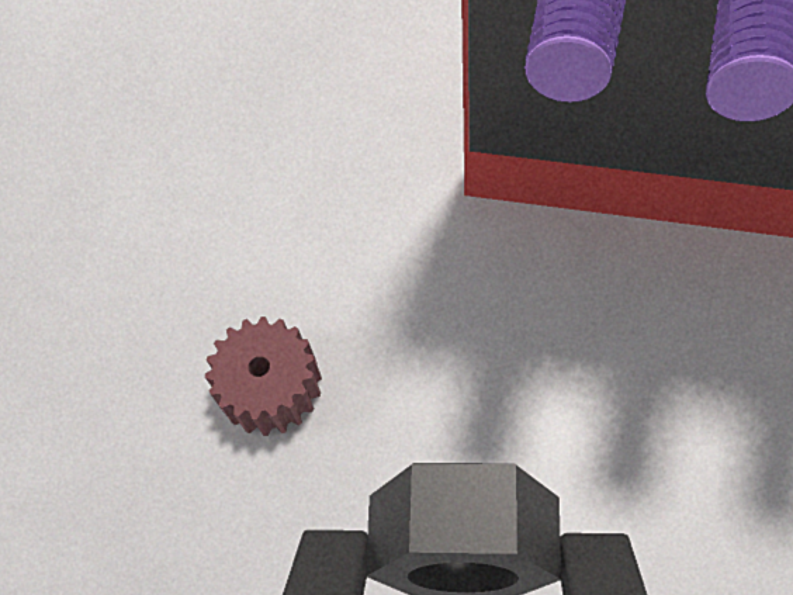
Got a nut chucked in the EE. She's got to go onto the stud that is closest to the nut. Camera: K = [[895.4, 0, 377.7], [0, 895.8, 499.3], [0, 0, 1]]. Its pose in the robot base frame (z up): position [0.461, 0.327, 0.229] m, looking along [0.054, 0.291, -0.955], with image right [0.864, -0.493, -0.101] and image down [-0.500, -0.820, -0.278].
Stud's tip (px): (567, 73)
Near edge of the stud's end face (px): (573, 42)
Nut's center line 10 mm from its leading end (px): (462, 555)
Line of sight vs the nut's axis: 69°
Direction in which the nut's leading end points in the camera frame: [0.04, -0.93, 0.35]
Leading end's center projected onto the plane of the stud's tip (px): (549, 65)

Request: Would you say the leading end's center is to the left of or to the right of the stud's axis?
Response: Left

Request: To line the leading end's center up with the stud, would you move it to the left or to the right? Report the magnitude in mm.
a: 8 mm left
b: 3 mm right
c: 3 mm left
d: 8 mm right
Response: b

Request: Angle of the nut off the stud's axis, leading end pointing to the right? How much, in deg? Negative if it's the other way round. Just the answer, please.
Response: -10

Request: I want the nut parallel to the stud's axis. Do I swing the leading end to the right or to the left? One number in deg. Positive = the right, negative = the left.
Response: 10

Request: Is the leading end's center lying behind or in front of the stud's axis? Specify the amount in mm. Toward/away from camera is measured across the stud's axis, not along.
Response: 1 mm in front

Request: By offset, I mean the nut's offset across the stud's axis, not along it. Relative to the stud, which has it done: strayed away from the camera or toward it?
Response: toward

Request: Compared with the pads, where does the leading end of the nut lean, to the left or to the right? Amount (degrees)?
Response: 0°

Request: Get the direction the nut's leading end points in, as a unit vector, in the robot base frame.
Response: [0.52, 0.85, -0.08]

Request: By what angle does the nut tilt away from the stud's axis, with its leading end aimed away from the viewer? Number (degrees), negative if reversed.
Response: 5

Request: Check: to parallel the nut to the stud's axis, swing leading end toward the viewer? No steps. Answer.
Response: Yes

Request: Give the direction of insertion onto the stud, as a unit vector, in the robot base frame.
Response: [0.67, 0.74, 0.00]
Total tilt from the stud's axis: 11°
